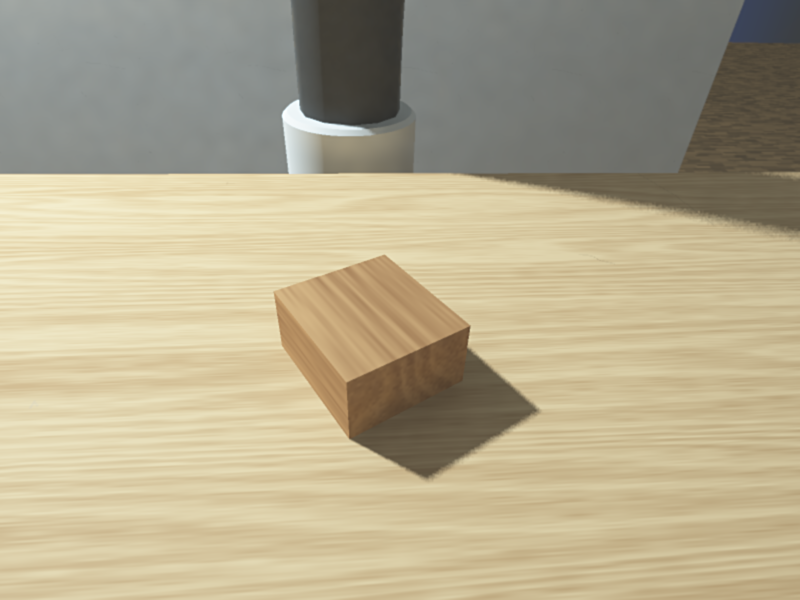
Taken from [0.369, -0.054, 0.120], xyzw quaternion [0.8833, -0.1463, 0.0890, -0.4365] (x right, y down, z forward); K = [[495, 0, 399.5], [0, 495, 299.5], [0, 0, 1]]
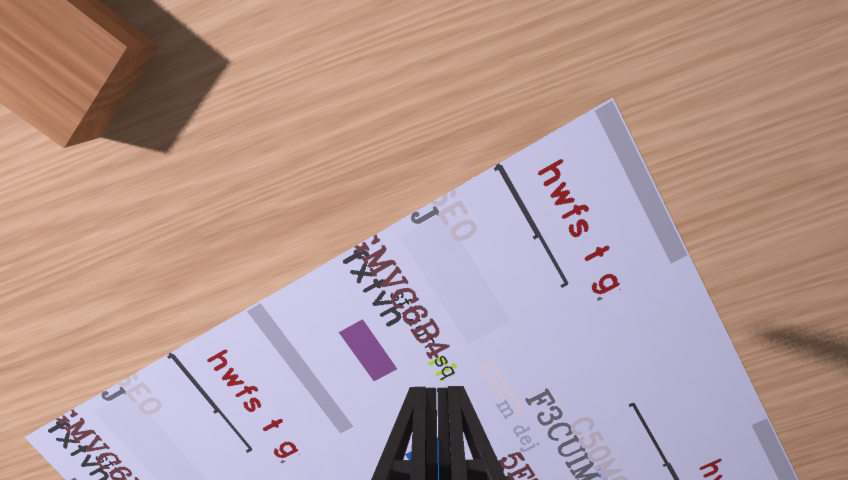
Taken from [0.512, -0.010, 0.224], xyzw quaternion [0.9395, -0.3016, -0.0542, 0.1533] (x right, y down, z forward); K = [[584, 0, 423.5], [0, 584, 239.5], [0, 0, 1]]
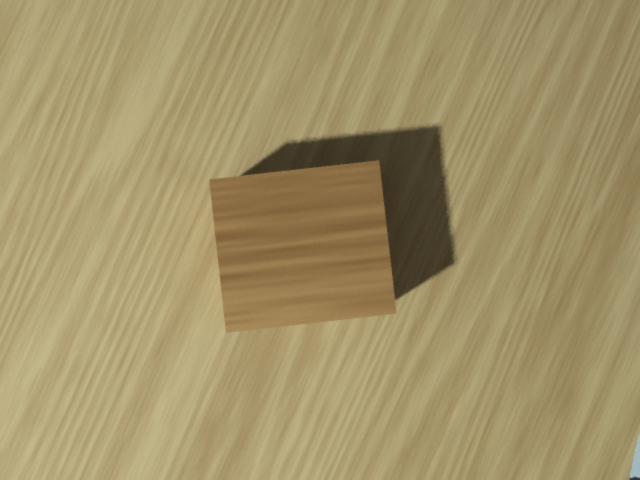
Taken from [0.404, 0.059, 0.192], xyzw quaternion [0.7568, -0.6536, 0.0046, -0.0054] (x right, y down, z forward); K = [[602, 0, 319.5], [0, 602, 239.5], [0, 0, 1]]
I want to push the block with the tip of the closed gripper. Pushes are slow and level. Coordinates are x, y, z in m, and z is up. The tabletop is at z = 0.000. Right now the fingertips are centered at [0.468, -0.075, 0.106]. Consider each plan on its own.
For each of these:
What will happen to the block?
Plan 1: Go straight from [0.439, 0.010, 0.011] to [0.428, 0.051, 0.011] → It slides, and turns counterclockwise by about 15° (seen from above).
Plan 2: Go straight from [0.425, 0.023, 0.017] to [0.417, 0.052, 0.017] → It slides, and turns counterclockwise by about 10° (seen from above).
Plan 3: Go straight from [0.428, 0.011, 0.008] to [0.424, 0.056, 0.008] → It slides, and turns counterclockwise by about 25° (seen from above).
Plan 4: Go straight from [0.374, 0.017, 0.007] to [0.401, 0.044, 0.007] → It slides, and turns counterclockwise by about 10° (seen from above).
